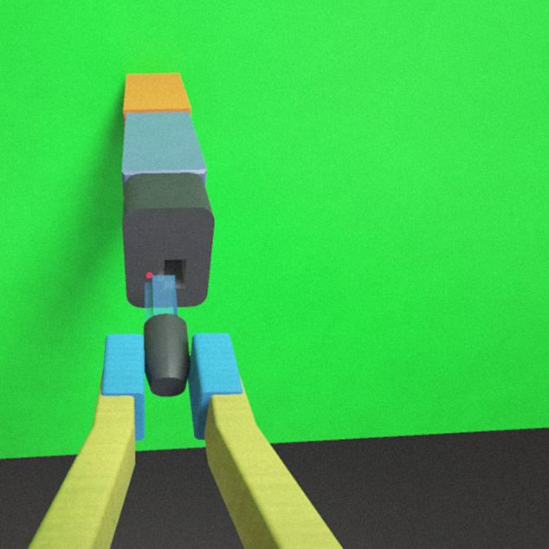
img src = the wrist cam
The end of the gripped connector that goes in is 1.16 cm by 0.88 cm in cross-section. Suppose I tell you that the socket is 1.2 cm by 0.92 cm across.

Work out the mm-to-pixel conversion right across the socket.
3.0
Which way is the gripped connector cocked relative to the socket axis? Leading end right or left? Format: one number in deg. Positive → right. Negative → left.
1.2
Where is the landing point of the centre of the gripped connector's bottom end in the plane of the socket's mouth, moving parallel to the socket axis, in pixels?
(161, 267)
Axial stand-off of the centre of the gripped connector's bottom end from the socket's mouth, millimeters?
10.5 mm
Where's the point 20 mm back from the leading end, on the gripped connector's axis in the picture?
(165, 342)
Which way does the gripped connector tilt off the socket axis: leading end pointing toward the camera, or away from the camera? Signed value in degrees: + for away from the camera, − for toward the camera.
-9.4
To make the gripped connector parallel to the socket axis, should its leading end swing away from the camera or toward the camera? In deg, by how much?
9.4° away
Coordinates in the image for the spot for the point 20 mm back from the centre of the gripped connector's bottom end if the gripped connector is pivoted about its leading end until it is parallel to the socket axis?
(166, 334)
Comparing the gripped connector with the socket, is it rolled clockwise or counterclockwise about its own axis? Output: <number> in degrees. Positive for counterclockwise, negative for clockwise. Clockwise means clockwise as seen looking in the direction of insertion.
-1.0
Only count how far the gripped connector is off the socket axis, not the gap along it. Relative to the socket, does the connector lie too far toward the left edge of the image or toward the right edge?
It lies too far toward the left edge.
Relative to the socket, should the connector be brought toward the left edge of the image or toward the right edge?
It should be brought toward the right edge.
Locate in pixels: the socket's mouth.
(174, 274)
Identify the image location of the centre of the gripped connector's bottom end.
(162, 287)
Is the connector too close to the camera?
Yes.
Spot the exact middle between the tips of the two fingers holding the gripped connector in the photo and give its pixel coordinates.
(166, 359)
